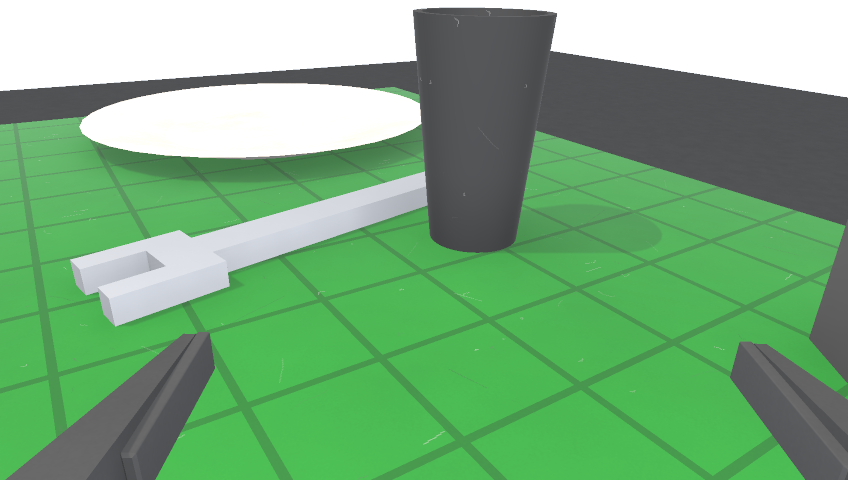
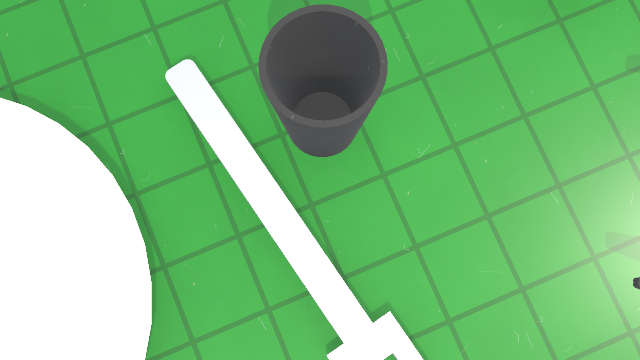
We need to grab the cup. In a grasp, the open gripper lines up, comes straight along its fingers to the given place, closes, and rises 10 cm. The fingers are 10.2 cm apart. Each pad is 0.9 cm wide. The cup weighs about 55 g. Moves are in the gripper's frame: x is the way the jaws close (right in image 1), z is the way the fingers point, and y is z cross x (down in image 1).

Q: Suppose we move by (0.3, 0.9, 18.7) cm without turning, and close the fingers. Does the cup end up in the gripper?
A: Yes.

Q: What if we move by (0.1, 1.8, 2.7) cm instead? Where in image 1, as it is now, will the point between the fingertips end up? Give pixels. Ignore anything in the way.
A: (467, 353)

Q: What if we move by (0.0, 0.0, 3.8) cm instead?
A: (463, 266)
